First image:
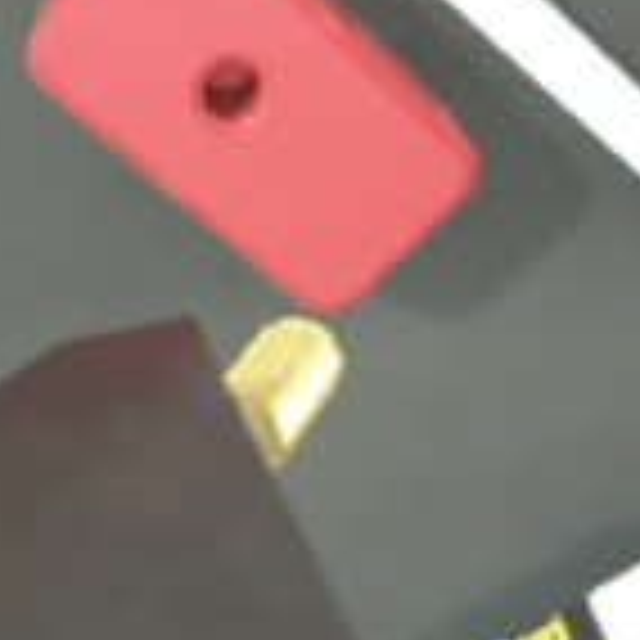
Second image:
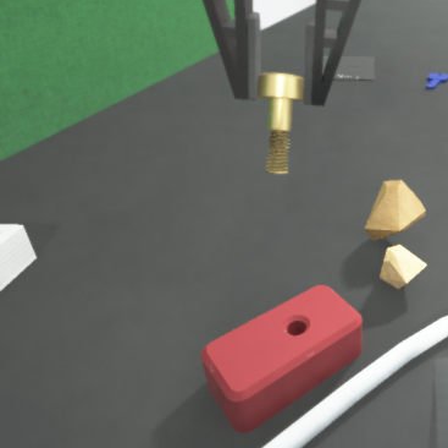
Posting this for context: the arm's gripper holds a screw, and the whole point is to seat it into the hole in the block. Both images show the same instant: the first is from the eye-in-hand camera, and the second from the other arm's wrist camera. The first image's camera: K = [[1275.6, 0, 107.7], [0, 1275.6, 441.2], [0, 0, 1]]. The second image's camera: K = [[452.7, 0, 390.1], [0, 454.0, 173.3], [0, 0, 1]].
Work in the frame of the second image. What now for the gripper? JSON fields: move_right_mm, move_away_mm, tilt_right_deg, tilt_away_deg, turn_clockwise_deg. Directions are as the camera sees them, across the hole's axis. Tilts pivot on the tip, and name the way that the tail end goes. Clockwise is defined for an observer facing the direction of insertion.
{"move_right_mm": 1.2, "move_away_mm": 1.4, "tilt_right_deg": -9, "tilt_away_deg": -23, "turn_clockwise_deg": 0}
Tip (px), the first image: [300, 357]
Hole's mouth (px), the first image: [232, 95]
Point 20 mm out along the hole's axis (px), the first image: [243, 162]
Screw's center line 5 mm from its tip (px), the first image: [274, 391]
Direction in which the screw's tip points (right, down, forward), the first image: [0.44, -0.48, 0.76]
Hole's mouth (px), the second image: [296, 325]
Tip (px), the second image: [276, 172]
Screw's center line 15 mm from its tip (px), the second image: [280, 114]
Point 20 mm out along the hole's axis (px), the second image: [291, 276]
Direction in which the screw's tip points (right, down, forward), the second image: [-0.07, 0.99, 0.07]
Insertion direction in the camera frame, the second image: [-0.03, 0.88, 0.47]
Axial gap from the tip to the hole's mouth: 56 mm
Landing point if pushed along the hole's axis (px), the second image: [292, 329]
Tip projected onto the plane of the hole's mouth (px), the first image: [248, 101]
